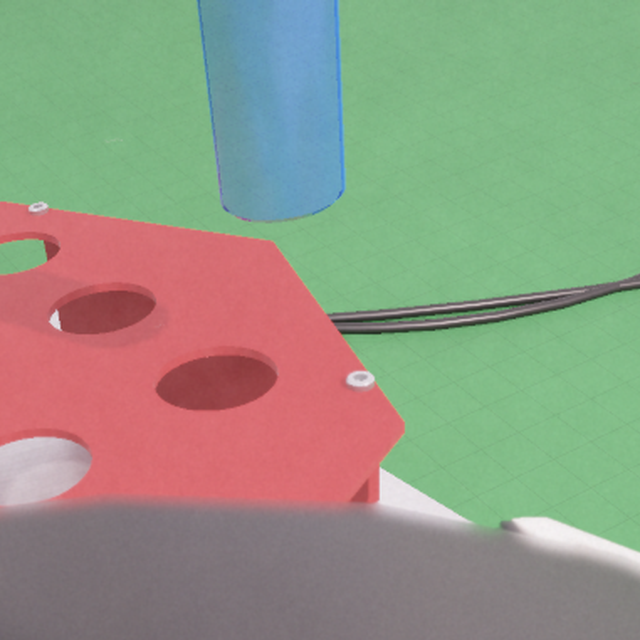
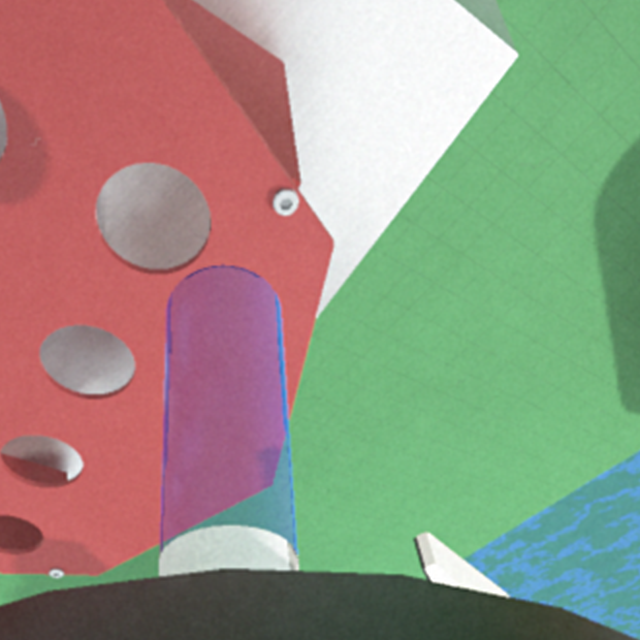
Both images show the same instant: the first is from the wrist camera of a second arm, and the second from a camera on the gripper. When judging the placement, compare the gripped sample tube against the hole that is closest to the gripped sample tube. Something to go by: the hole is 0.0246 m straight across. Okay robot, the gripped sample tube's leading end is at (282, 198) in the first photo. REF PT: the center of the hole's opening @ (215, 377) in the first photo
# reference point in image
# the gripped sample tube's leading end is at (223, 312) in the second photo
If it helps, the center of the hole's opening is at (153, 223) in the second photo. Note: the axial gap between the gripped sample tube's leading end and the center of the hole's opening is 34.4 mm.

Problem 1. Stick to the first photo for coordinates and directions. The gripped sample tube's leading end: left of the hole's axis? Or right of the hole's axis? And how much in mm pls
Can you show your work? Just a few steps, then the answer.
Tip at (282, 198), hole at (215, 377)
Gap along the axis ≈ 34.4 mm
Pushed straight in, it lands at (290, 373)
Its miss has a component of 74.8 px right
Scale that way ≈ 5.13 px/mm
Offset = 74.8 / 5.13 = 14.6 mm
=> Right, 14.6 mm
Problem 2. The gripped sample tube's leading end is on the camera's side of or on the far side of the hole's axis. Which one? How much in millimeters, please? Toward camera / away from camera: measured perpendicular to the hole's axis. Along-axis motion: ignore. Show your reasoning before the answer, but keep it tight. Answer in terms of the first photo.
The first photo: tip at (282, 198), hole at (215, 377)
The second photo: tip at (223, 312), hole at (153, 223)
Let g be the gap along the axis, d the offset away from the first photo's camera, and s the offset to the right in the first photo
s ≈ 14.6 mm
In the first photo it looks 28.9 mm out along the axis: 0.87 g + 0.5 d - 0.02 s = 28.9
In the second photo it looks 13.5 mm out along the axis: 0.55 g - 0.71 d - 0.43 s = 13.5
Solving: g = 34.3 mm, d = -1.3 mm
=> Camera's side, 1.3 mm
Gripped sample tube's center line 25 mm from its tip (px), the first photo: (270, 43)
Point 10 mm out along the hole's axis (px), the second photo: (153, 253)
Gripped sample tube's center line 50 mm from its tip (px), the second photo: (228, 540)
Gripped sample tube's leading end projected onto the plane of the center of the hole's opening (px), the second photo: (217, 198)
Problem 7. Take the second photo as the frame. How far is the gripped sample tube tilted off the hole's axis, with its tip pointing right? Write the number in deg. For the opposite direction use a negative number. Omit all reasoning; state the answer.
1
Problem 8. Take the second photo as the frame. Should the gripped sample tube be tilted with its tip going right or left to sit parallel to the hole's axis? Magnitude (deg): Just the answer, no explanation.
Left, 1°
